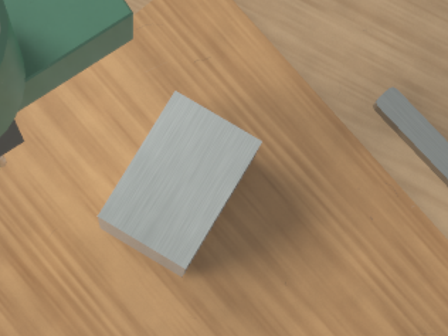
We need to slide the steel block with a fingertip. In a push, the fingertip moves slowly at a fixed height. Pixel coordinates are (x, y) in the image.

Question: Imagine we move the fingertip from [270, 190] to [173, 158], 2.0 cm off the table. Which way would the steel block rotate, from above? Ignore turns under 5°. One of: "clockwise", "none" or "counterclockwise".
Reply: counterclockwise

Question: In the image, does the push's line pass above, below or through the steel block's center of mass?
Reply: Above it
